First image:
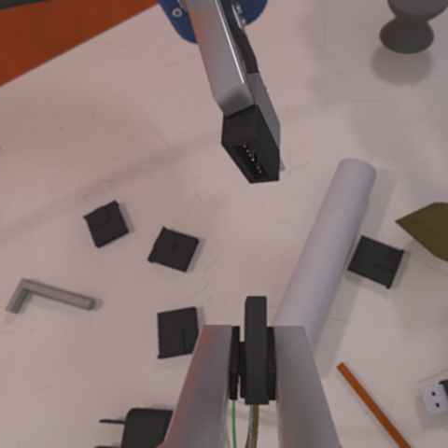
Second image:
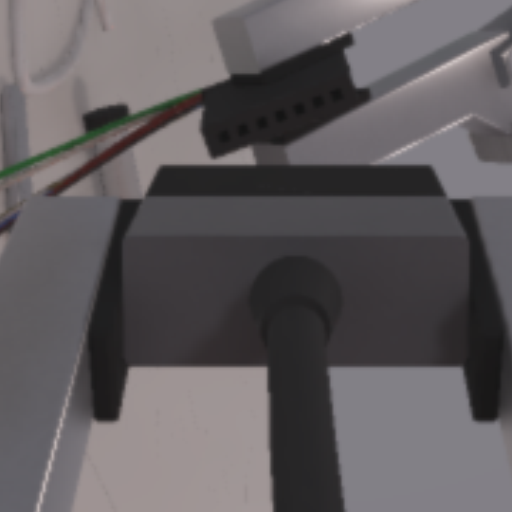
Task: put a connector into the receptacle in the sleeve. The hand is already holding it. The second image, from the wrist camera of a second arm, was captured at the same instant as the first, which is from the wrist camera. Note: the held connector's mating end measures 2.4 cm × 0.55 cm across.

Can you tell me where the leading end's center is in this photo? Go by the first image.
[254, 299]
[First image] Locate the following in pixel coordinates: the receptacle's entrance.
[252, 163]
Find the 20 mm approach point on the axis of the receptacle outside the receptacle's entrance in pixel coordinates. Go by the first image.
[250, 219]
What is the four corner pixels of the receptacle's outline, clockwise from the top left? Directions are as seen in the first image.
[232, 146], [250, 144], [270, 178], [255, 179]
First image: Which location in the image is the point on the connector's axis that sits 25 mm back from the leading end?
[254, 389]
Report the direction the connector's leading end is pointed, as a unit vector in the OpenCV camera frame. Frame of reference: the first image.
[0.01, -0.96, 0.29]
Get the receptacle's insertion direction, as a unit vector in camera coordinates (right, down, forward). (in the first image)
[0.05, -0.95, 0.32]
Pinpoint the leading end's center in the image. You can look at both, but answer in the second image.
[280, 115]
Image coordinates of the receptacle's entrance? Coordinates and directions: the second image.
[295, 218]
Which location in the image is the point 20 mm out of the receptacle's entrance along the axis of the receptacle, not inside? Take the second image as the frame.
[295, 170]
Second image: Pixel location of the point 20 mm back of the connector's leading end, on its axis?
[276, 87]
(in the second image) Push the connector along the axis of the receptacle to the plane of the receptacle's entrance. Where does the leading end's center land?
[274, 202]
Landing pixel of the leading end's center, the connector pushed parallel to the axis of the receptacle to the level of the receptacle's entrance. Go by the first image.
[259, 166]
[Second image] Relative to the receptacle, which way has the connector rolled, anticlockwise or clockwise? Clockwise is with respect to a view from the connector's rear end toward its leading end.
clockwise
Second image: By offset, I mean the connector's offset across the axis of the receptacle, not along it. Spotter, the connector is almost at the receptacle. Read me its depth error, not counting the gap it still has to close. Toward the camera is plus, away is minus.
+1.7 mm
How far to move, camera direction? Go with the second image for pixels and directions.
1.7 mm away from the camera.
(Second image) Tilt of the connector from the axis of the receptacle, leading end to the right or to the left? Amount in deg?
right, 3 deg
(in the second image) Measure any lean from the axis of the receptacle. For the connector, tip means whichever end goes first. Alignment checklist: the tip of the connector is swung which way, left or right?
right
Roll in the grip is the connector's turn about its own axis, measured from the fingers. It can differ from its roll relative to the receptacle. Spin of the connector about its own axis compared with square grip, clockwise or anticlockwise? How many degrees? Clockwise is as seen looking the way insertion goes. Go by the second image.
clockwise, 3 deg
